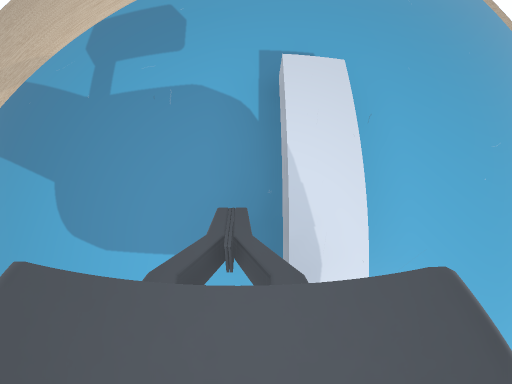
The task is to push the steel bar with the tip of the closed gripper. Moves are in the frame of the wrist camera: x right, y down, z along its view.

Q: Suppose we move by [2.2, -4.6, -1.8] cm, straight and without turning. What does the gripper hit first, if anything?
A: Nothing

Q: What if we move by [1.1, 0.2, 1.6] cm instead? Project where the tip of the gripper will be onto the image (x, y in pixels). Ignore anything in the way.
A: [256, 219]

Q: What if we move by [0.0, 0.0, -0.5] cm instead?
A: [231, 221]
